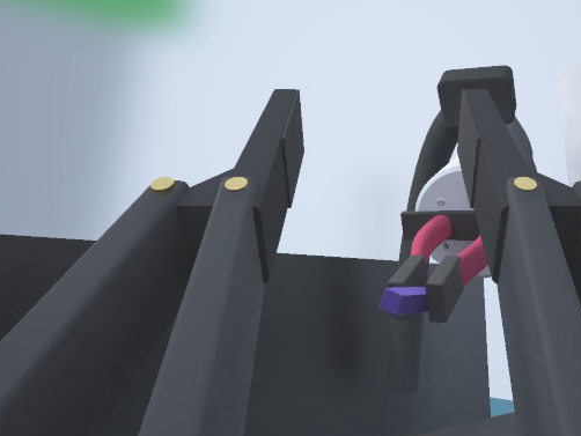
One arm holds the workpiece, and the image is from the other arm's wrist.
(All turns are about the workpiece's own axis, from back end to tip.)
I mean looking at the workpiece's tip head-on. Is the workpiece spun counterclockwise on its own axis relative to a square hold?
No
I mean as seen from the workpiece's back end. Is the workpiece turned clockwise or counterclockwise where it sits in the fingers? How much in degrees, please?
Counterclockwise, 19 degrees
